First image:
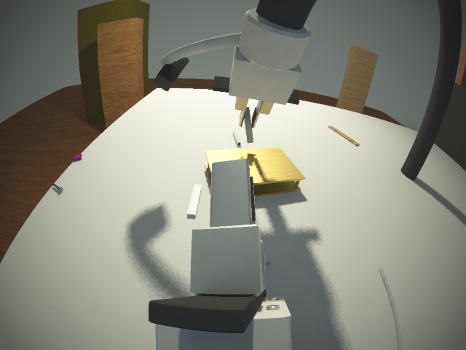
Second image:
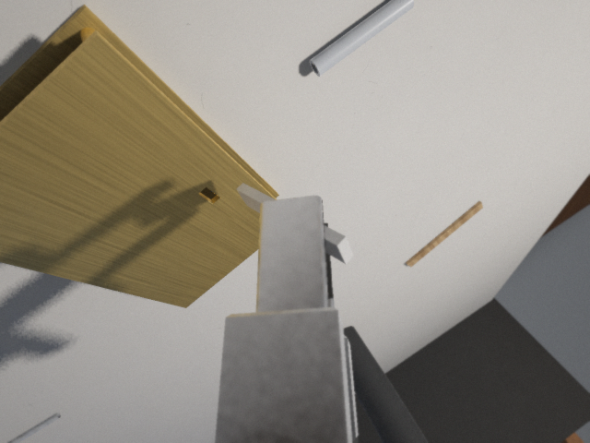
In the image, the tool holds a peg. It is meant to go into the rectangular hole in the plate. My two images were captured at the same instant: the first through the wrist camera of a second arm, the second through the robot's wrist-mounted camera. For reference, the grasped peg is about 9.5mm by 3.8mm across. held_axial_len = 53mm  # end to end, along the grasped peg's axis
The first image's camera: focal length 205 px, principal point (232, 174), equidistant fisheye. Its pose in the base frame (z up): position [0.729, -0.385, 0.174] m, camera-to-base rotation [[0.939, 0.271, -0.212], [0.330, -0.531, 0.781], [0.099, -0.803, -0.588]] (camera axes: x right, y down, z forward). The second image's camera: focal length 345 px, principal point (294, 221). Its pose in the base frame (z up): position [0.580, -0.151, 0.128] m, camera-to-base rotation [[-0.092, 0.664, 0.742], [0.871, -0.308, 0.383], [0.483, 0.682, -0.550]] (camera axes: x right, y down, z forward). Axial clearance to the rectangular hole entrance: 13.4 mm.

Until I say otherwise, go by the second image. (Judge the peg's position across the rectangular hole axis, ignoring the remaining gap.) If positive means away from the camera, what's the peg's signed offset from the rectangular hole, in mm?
-5.0 mm
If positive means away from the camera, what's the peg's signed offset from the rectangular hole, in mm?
-5.0 mm
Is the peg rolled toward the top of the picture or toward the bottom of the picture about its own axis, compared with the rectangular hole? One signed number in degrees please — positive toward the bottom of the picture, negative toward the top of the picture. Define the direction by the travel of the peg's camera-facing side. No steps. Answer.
-14
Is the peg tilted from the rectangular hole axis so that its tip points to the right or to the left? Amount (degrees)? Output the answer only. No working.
17° left
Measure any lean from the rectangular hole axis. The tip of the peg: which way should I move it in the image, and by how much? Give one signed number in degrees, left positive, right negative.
-17°
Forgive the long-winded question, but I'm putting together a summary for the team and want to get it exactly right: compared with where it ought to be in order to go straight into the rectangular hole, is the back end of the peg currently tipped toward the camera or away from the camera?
Toward
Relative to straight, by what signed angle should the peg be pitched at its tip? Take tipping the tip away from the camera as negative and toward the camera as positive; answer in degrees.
+14°
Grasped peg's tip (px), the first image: (250, 142)
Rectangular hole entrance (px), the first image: (252, 154)
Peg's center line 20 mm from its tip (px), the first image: (248, 129)
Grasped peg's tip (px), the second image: (245, 194)
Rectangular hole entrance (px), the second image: (209, 196)
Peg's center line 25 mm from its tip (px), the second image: (285, 216)
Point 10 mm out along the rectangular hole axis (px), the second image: (218, 211)
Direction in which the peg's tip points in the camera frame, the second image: [-0.65, -0.36, 0.67]
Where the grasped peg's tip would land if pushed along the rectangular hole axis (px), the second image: (232, 174)
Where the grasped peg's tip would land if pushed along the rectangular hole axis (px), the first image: (249, 150)
